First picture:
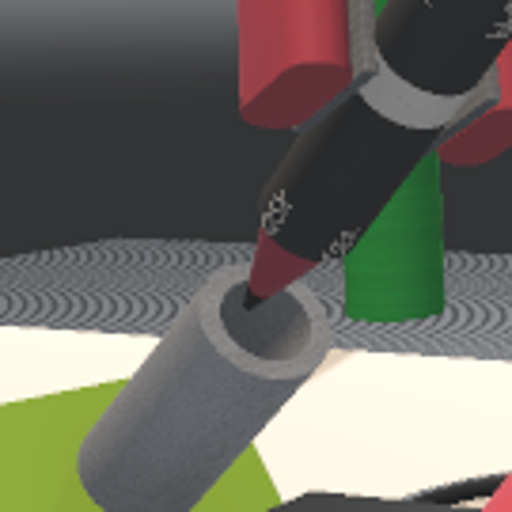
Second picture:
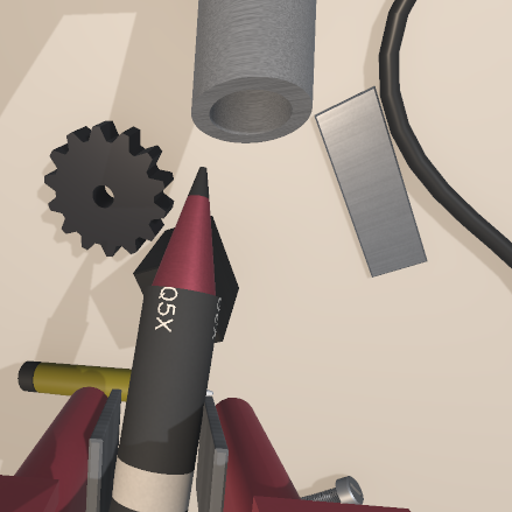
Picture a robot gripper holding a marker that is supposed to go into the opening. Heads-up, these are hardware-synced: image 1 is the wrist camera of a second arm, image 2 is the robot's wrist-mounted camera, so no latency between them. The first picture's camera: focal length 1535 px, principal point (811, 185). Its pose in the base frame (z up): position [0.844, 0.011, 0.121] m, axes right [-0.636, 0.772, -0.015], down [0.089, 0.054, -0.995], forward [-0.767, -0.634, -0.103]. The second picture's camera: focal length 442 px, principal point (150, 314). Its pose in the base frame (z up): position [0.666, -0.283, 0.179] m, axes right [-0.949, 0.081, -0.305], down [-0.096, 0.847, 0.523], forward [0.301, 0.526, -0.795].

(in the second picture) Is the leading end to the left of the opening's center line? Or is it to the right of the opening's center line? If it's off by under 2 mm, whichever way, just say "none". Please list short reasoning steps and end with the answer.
Leading end at (203, 168), opening at (250, 114)
Gap along the axis ≈ 11.4 mm
Pushed straight in, it lands at (205, 124)
Its miss has a component of 43.5 px to the left
Scale that way ≈ 4.19 px/mm
Offset = 43.5 / 4.19 = 10.4 mm
Answer: left
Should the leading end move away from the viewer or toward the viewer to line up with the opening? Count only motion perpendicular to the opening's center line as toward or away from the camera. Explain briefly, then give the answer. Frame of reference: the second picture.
The second picture: leading end at (203, 168), opening at (250, 114)
The first picture: leading end at (247, 306), opening at (266, 320)
Let g be the gap along the axis, d the offset away from the second picture's camera, and s the offset to the right in the second picture
s ≈ -10.4 mm
In the second picture it looks 11.7 mm out along the axis: 0.86 g + 0.51 d + 0.03 s = 11.7
In the first picture it looks 0.0 mm out along the axis: 0.67 g - 0.52 d + 0.53 s = 0.0
Solving: g = 11.5 mm, d = 4.2 mm
Answer: toward
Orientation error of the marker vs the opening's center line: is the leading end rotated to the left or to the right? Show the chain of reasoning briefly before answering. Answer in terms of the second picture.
Leading end at (203, 168)
50 mm back along its center line: (170, 370)
If it were straight, that would be at (190, 372)
The difference has a component of 20.7 px to the left
At about 4.22 px/mm, that's 20.7 / 4.22 = 4.9 mm
Its rear end leans asin(4.9 / 50) = 6° that way, so its leading end points to the right
Answer: right
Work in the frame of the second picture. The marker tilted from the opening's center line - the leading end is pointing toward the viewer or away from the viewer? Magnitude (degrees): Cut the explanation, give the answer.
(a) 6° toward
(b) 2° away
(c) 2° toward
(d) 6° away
c
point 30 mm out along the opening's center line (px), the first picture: (337, 235)
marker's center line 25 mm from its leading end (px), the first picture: (297, 236)
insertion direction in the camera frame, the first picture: [-0.63, 0.58, 0.51]
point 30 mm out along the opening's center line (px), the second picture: (243, 238)
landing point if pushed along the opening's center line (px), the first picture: (221, 338)
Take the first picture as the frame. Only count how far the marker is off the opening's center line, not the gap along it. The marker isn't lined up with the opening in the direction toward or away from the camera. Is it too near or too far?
Too near
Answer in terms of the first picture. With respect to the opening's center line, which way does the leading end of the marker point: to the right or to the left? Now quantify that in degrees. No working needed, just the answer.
2° right
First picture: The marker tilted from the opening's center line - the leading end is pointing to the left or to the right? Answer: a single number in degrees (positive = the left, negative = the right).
-2
